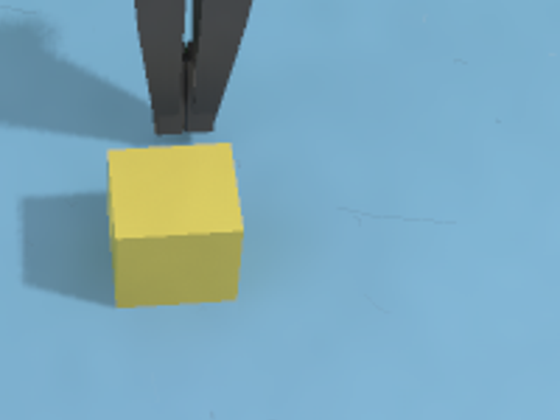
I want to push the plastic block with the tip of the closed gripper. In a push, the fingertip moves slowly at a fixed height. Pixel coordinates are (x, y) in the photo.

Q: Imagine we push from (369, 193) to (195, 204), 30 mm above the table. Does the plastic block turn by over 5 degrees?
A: No.
